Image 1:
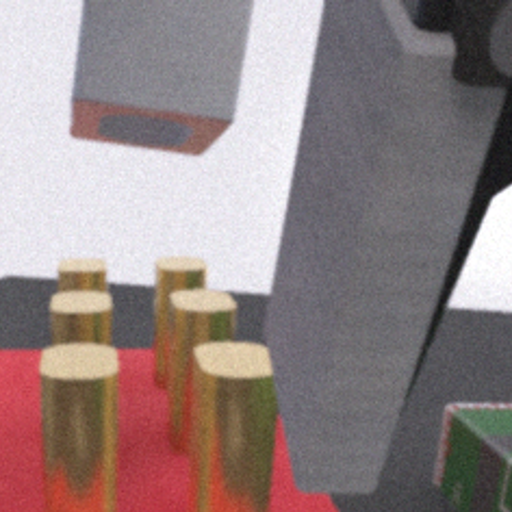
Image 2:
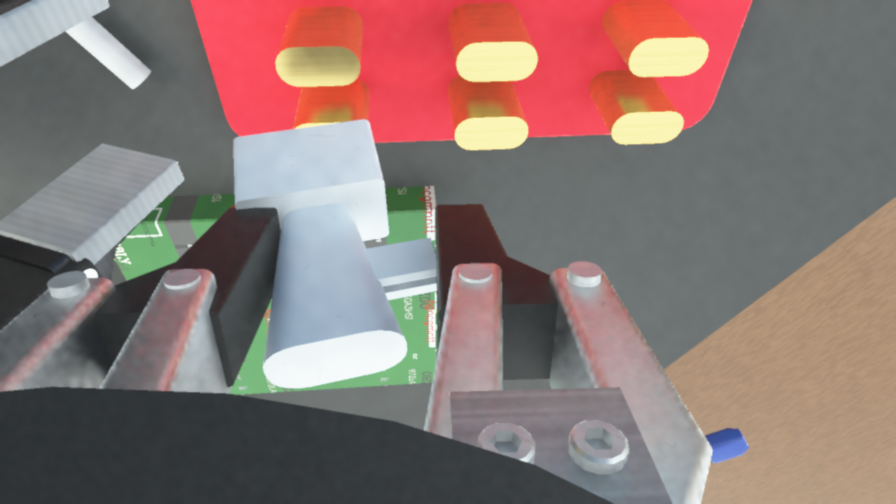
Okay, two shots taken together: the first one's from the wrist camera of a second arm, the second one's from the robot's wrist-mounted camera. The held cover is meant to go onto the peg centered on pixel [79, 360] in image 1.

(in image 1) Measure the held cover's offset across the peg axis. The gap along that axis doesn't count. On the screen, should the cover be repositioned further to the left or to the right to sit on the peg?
It should be repositioned further to the left.
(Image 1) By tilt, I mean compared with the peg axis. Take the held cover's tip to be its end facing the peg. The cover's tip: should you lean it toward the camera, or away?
away
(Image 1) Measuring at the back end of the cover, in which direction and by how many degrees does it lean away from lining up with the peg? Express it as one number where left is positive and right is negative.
-8.0°
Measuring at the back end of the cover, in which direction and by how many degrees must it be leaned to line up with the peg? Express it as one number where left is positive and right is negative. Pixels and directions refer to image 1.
+8.0°
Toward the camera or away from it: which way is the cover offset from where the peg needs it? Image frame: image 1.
Toward
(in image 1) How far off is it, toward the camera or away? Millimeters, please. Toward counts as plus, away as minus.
+0.8 mm
